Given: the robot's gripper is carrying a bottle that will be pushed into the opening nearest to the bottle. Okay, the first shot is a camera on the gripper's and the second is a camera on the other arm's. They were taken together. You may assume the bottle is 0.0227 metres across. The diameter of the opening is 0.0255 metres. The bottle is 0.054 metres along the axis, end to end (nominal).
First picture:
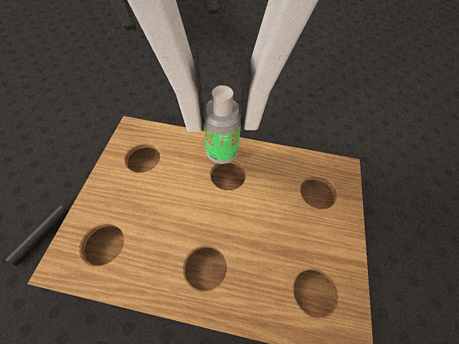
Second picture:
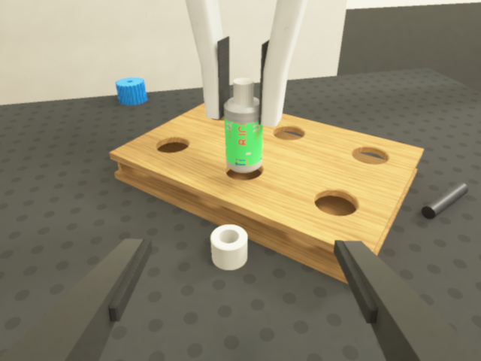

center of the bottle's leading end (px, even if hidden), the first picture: (222, 152)
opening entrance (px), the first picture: (228, 174)
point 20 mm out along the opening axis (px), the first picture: (229, 158)
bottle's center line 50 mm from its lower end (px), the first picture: (222, 98)
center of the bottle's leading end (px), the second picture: (243, 164)
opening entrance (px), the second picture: (243, 169)
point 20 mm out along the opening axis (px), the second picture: (243, 143)
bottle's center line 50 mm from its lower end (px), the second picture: (243, 88)
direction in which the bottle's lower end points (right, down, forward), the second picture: [0.01, 0.83, 0.56]
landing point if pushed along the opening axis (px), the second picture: (244, 179)
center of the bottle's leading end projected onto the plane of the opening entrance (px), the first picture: (222, 160)
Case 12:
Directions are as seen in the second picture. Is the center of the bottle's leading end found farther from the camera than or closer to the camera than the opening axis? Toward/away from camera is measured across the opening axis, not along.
closer
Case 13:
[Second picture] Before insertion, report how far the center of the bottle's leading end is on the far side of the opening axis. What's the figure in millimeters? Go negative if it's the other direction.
-12.5
